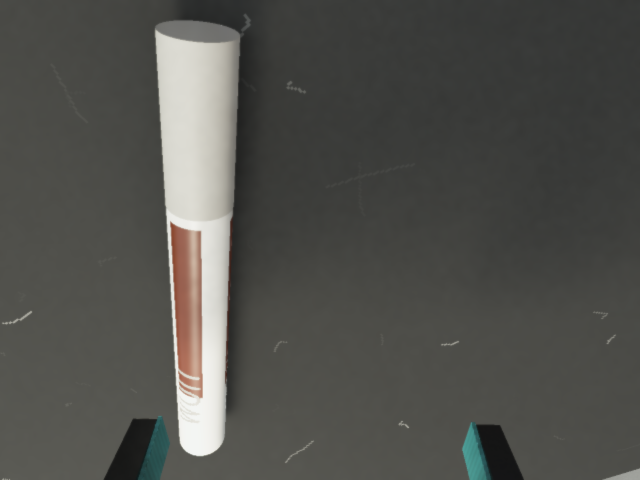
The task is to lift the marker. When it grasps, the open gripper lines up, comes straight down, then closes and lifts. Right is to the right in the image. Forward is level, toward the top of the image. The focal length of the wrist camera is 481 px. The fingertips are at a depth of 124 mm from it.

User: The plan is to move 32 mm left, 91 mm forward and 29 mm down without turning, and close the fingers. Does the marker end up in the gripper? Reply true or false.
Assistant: true

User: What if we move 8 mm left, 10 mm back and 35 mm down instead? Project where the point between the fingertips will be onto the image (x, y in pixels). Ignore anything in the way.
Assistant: (293, 352)

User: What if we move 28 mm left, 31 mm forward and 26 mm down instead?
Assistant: (211, 274)
